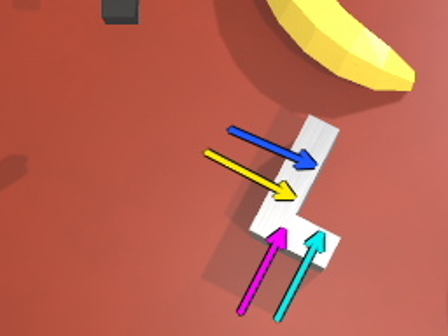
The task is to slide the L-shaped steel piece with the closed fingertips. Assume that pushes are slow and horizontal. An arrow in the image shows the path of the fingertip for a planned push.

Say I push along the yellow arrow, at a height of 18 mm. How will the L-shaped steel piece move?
It slides along with almost no turn.

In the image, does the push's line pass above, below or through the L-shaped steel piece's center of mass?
Through it

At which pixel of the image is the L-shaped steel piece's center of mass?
[297, 201]

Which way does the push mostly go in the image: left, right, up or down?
right
